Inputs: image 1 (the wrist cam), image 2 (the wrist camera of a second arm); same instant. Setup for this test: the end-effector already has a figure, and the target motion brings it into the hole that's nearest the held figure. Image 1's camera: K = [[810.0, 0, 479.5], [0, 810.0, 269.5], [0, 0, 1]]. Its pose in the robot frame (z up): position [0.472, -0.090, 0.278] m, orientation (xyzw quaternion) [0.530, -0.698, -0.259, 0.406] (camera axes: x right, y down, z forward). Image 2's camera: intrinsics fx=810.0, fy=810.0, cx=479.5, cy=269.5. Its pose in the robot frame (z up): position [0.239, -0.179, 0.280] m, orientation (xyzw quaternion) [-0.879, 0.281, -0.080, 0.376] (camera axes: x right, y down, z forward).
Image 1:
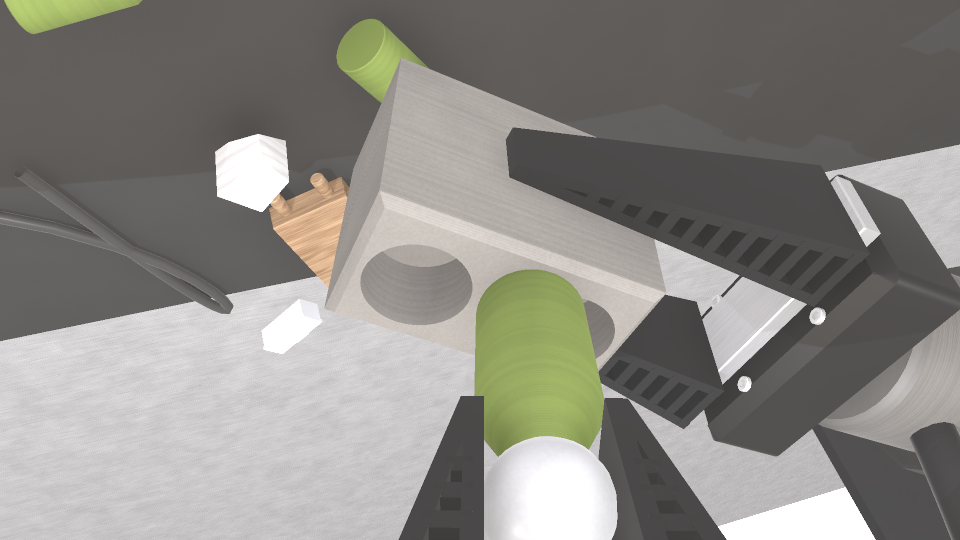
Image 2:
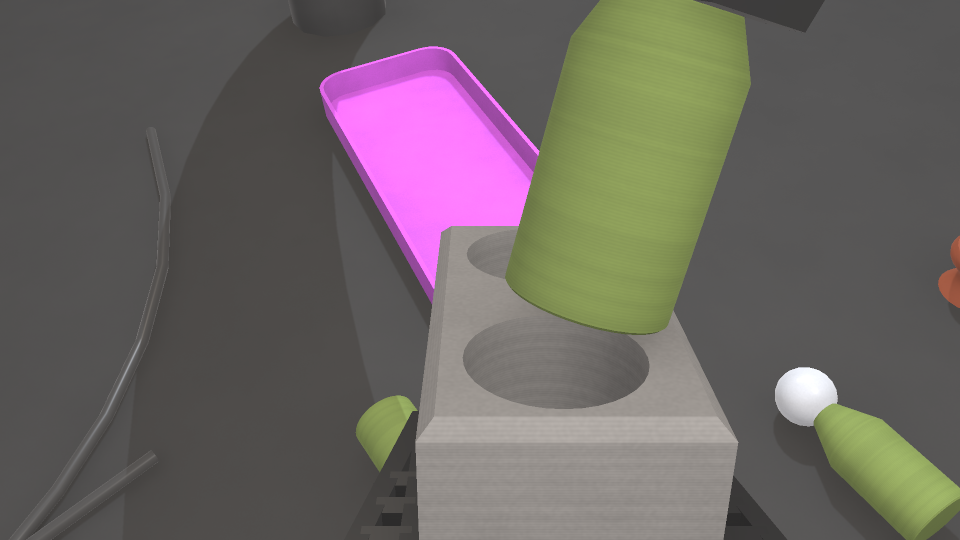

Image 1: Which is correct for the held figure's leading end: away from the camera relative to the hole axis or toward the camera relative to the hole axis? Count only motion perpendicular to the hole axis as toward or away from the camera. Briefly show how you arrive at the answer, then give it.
Image 1: leading end at (530, 316), hole at (561, 334)
Image 2: leading end at (585, 299), hole at (555, 357)
Let g be the gap along the axis, d the offset away from image 1's camera, and s the offset to the right in image 1
s ≈ -7.5 mm
In image 1 it looks -4.9 mm out along the axis: 0.74 g + 0.67 d + 0.02 s = -4.9
In image 2 it looks 9.4 mm out along the axis: 0.87 g - 0.29 d - 0.4 s = 9.4
Solving: g = 3.6 mm, d = -11.1 mm
=> toward
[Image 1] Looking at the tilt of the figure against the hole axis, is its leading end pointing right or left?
left
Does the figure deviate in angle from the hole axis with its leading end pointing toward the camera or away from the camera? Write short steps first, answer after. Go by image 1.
If it were straight, the figure would be seen about 46° from end-on
It's seen about 31° from end-on
Its tail end leans 46 - 31 = 15° toward the camera, so its leading end points away from the camera
=> away
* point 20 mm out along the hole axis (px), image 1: (567, 395)
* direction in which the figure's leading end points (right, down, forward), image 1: [0.01, -0.46, 0.89]
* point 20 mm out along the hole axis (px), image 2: (560, 230)
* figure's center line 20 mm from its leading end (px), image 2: (622, 179)
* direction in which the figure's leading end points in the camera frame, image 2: [-0.25, 0.93, 0.28]
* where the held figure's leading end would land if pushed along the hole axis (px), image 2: (584, 320)
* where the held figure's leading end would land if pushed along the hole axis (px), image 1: (529, 306)
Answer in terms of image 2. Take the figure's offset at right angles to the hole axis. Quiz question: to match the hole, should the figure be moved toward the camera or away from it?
Toward it
